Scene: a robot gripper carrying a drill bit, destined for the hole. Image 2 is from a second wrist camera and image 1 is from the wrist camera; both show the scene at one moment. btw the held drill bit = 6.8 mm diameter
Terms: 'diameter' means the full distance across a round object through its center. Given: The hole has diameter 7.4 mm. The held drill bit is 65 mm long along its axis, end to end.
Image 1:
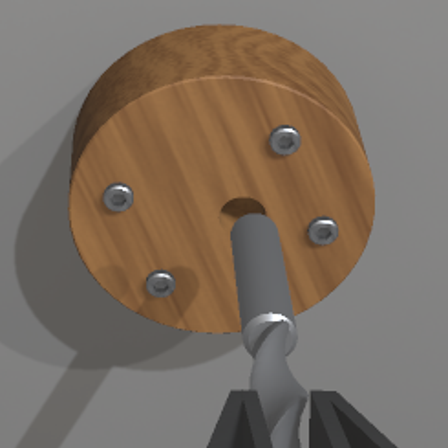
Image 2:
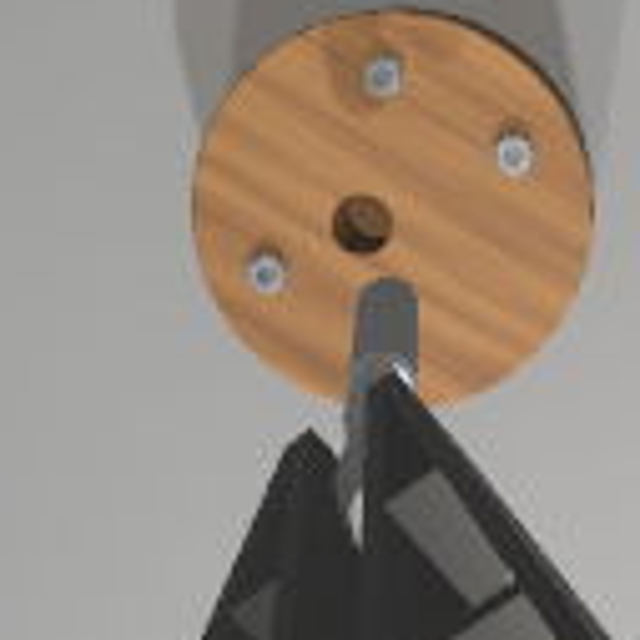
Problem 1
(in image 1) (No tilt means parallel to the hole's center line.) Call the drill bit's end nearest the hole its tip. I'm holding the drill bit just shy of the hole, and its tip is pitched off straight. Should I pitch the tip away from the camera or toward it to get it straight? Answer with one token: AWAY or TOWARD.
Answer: TOWARD

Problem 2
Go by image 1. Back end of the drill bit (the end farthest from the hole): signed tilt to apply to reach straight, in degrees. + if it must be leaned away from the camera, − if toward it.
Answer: 8°

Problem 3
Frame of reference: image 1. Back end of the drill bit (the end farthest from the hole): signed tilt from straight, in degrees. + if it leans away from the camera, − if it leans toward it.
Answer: -8°

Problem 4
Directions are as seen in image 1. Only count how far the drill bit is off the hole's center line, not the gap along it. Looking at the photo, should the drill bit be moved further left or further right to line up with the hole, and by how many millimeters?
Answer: Further left, 1 mm

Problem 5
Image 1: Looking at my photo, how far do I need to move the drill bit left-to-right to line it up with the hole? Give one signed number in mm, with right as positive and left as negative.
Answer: -1 mm

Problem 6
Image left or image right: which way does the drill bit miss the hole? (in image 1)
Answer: Image right

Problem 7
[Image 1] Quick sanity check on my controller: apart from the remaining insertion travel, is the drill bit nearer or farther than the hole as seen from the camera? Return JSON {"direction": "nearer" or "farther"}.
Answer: {"direction": "nearer"}

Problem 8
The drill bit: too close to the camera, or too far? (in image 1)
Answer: Too close

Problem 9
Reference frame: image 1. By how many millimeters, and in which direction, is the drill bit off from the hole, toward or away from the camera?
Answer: 8 mm toward the camera
